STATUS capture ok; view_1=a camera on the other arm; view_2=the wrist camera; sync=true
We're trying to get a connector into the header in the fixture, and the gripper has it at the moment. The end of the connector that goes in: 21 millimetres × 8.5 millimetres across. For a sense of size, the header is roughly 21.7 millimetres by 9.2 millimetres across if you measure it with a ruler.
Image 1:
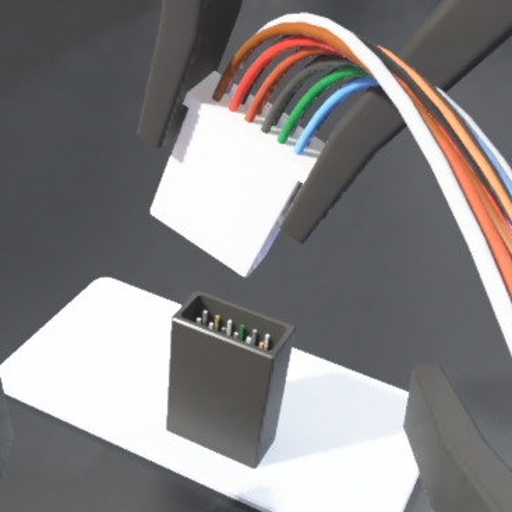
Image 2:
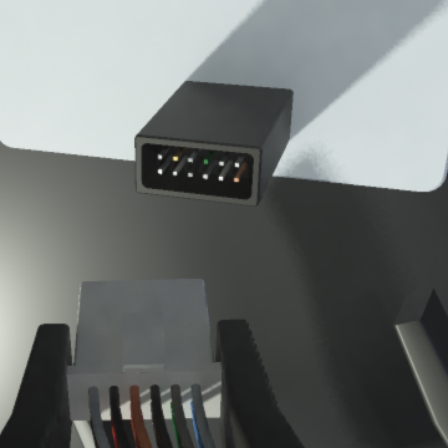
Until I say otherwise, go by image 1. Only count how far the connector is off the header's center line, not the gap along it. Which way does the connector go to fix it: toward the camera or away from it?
Away from the camera, 10.7 mm.
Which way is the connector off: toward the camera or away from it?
Toward the camera, 10.7 mm.
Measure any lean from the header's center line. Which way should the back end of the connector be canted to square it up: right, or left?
It should be canted left.
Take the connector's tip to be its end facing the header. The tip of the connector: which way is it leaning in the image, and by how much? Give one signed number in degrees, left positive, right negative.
15°
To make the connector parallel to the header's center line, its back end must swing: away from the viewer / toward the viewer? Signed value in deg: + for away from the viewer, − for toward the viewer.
10
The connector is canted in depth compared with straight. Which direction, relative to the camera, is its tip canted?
Away from the camera
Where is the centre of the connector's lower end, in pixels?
[208, 234]
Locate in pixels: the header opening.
[233, 321]
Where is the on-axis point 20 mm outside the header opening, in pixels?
[243, 243]
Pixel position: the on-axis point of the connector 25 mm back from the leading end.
[259, 123]
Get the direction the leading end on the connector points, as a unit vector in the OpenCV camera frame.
[-0.31, 0.55, 0.78]
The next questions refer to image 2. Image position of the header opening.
[196, 171]
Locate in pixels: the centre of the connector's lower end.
[142, 299]
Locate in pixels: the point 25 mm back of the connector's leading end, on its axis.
[144, 394]
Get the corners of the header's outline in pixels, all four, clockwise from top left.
[141, 142], [254, 154], [251, 200], [141, 187]
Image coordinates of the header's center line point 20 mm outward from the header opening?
[166, 215]
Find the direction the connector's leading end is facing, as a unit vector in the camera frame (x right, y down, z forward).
[-0.01, -0.58, 0.81]
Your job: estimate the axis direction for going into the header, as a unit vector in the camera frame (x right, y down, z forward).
[0.31, -0.51, 0.80]
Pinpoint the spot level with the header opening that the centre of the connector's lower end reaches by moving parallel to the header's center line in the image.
[185, 229]
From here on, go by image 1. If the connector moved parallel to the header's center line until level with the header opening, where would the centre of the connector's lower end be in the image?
[198, 351]
